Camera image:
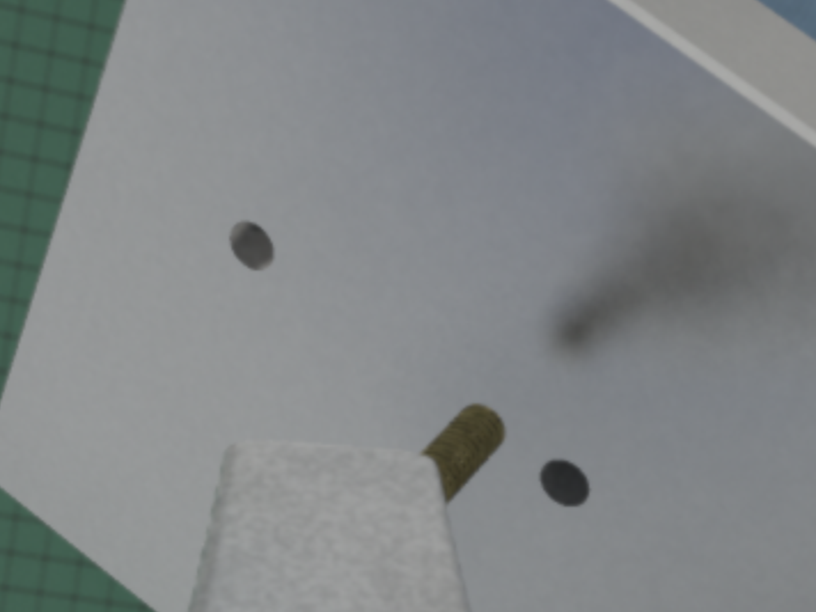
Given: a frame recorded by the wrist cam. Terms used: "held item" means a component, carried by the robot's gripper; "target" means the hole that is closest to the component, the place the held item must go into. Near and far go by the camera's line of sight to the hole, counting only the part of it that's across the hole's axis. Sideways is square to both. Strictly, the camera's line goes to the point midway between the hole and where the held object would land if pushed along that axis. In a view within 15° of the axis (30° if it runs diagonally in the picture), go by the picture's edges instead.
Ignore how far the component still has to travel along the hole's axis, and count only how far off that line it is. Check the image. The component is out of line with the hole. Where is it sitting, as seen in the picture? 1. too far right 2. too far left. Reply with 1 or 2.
2

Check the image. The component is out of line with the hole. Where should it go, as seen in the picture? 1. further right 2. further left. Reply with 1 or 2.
1

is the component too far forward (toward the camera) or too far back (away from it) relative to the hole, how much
too far forward, 4 mm

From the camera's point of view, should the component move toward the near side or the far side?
Toward the far side.
